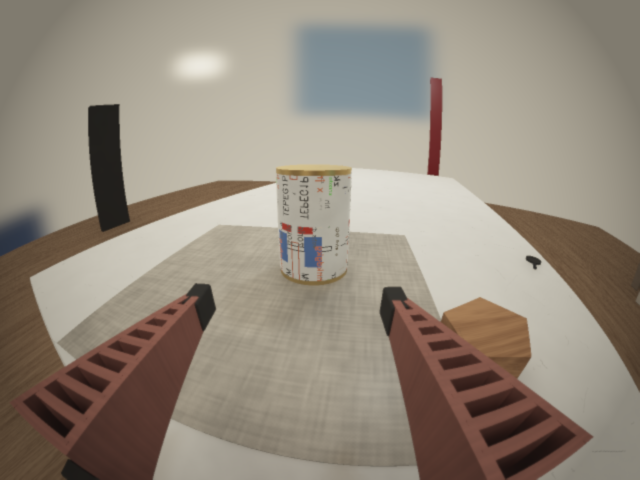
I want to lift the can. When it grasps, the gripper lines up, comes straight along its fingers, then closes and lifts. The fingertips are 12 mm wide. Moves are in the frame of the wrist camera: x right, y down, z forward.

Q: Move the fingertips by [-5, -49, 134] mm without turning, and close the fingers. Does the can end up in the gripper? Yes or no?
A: No
